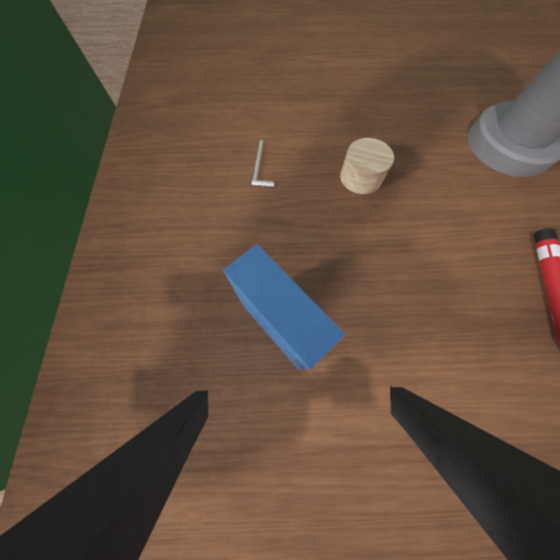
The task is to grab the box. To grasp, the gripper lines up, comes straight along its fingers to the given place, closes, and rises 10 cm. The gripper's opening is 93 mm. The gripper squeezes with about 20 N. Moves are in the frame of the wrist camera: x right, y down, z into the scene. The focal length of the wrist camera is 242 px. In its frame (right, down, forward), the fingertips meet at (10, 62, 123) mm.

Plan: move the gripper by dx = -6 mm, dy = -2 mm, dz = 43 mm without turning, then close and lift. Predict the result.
A finger catches its edge, and pushes it aside.
